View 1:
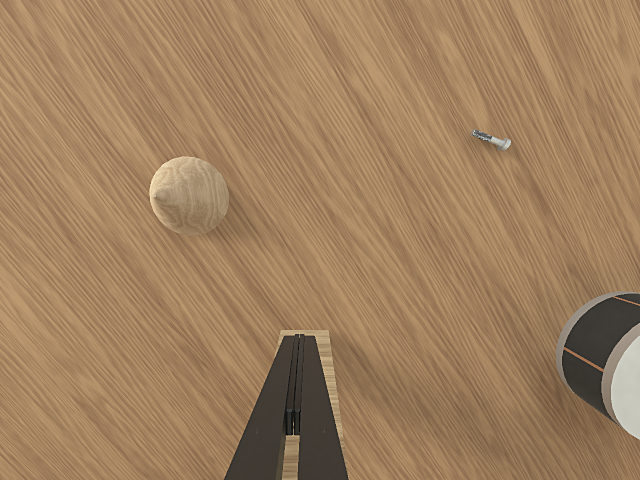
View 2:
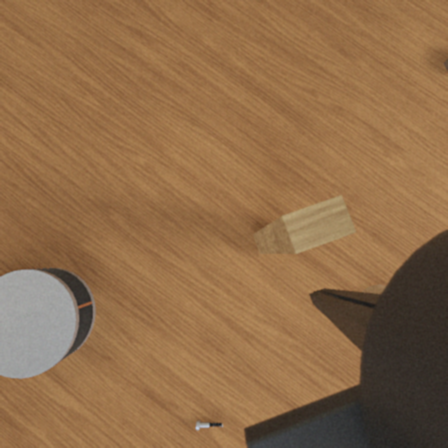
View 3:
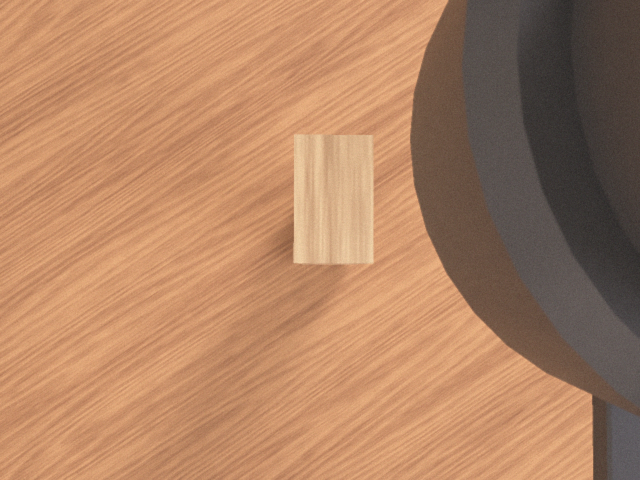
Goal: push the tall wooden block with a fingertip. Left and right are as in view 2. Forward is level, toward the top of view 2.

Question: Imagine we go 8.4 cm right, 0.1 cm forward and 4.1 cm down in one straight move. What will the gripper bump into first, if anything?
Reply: Nothing
